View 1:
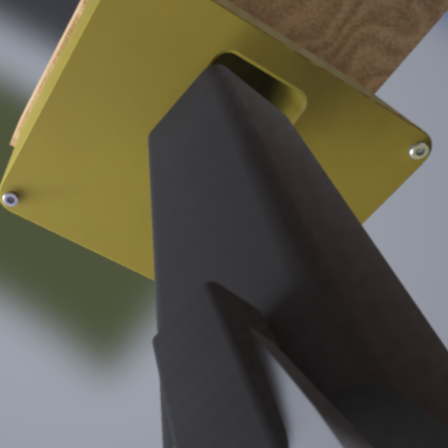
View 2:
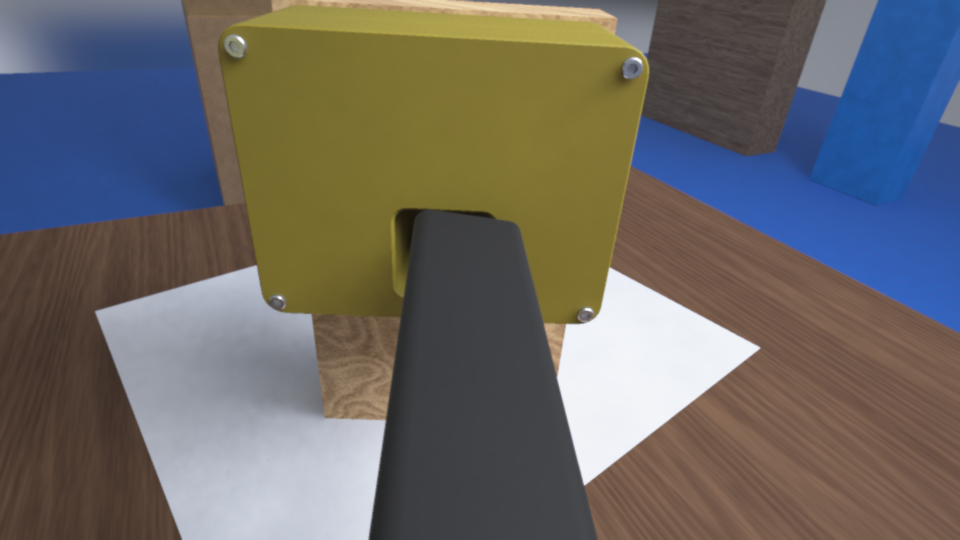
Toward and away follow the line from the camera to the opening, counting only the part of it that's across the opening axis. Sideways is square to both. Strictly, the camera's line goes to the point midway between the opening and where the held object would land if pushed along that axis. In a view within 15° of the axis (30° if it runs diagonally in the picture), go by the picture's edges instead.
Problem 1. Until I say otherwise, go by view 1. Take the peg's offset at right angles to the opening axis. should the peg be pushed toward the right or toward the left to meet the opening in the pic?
toward the right
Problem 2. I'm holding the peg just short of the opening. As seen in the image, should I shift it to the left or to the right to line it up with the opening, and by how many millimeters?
To the right, 6.6 mm
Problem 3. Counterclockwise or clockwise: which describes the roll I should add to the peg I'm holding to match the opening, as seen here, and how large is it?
Counterclockwise, 7°.
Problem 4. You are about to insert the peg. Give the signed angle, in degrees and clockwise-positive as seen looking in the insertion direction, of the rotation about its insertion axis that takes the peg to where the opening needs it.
-7°
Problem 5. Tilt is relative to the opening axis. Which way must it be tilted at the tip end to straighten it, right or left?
left
